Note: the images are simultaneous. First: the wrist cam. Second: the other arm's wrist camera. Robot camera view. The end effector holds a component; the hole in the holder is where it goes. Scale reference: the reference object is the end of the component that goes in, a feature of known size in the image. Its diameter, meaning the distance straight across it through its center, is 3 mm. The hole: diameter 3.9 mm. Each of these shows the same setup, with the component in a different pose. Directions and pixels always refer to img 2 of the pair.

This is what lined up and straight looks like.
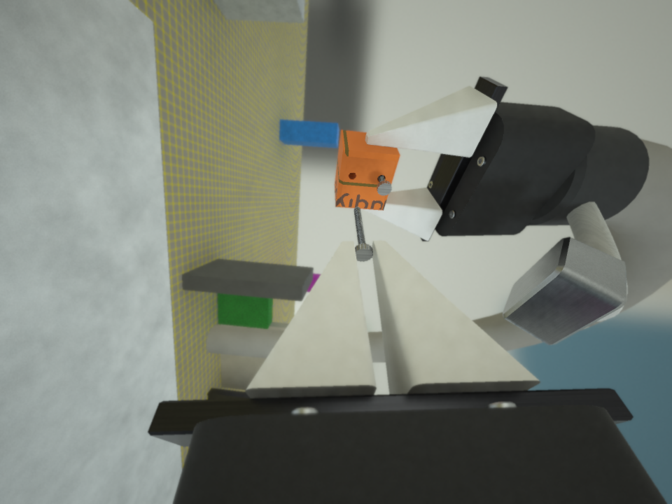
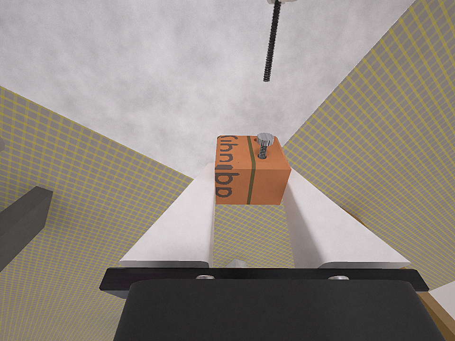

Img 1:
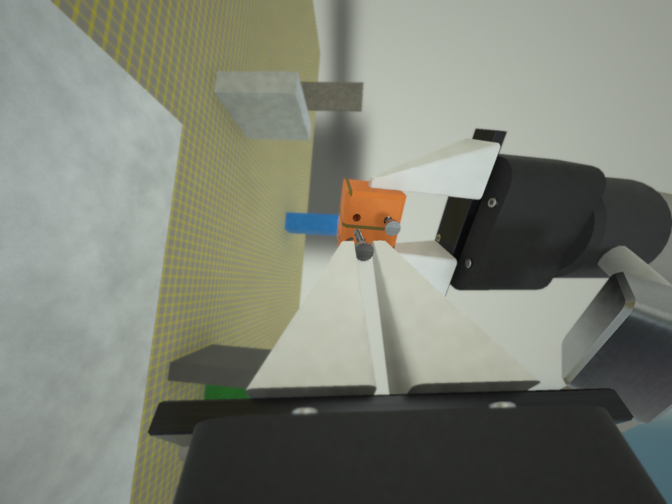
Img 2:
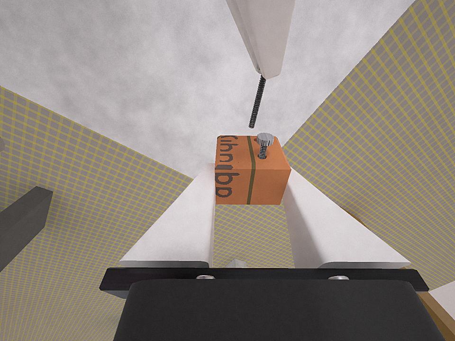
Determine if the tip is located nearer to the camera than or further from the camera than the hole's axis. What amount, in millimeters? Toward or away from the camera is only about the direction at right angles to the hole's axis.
Nearer, 1 mm

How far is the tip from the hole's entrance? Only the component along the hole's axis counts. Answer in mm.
7 mm

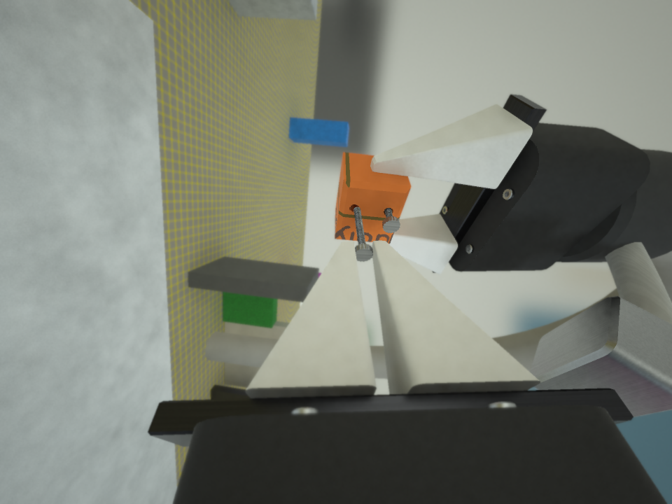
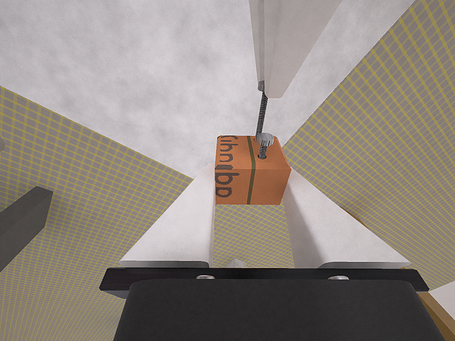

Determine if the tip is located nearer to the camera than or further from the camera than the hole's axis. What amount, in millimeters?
Nearer, 1 mm

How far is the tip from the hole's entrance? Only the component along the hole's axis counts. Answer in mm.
0 mm

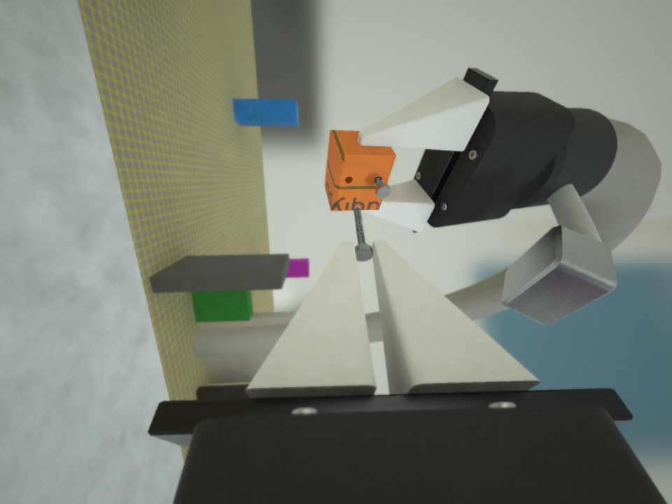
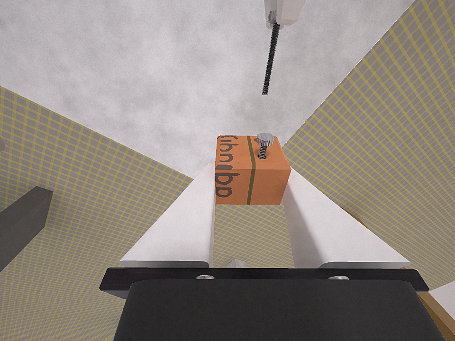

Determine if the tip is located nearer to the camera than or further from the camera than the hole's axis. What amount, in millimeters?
Further, 1 mm

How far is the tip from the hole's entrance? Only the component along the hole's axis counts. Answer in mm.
22 mm

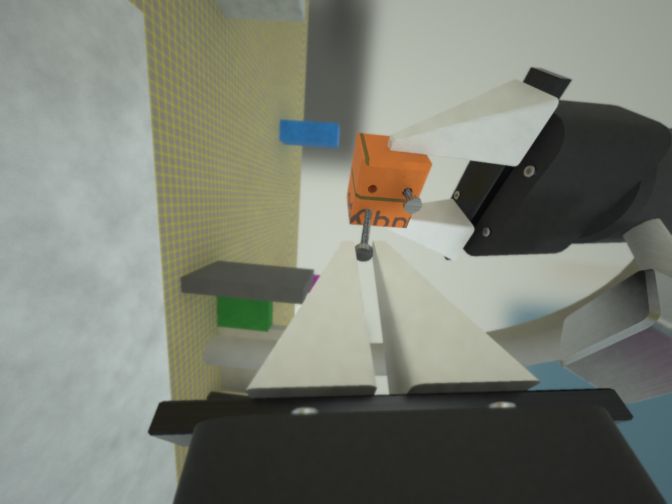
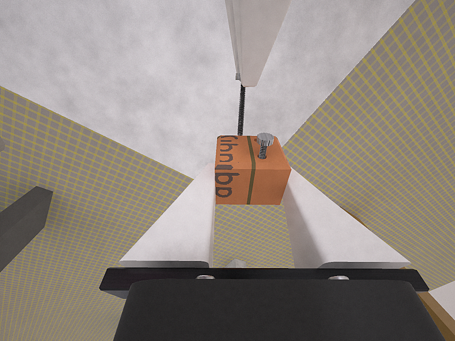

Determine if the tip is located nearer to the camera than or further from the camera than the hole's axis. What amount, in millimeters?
Nearer, 2 mm

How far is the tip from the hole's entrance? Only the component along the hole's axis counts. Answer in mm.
3 mm
